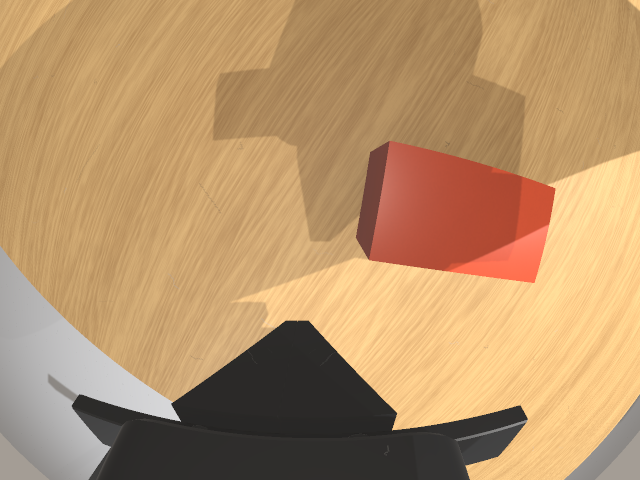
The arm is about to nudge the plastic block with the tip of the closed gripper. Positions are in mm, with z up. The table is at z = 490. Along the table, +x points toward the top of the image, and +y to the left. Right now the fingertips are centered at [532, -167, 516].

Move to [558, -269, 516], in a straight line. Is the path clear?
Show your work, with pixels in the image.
Path of the gripper's tip: [297, 325] to [535, 257]
Height above the table: 26 mm to 26 mm
After 72 mm, a finger hits the plastic block at [505, 278].
Answer: No.
